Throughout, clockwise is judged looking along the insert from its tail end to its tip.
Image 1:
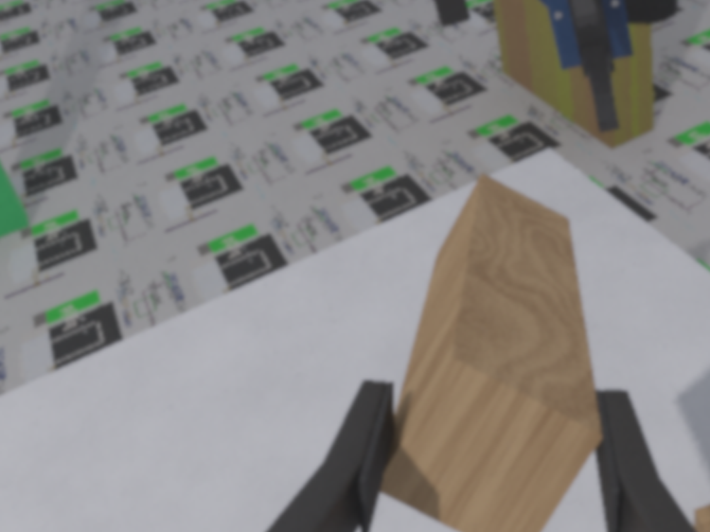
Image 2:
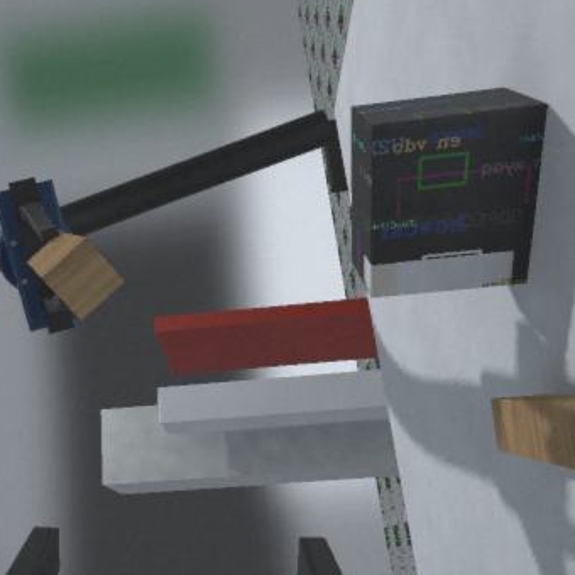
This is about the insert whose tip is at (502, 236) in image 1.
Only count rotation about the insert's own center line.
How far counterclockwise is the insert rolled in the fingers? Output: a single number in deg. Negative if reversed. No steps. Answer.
-27

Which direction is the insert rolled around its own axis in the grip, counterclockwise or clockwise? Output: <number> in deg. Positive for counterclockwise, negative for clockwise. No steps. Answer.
-27

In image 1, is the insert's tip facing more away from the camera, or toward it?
away
